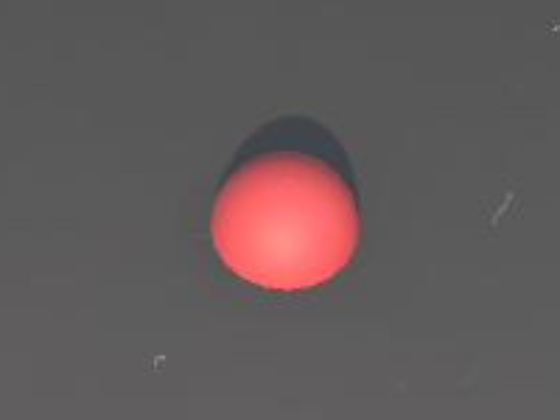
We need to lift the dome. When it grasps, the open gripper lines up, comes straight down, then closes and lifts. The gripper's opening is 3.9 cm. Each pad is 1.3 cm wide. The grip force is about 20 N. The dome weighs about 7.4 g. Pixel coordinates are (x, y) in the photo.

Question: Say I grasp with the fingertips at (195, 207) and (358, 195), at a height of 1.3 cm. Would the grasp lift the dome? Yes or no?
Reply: No
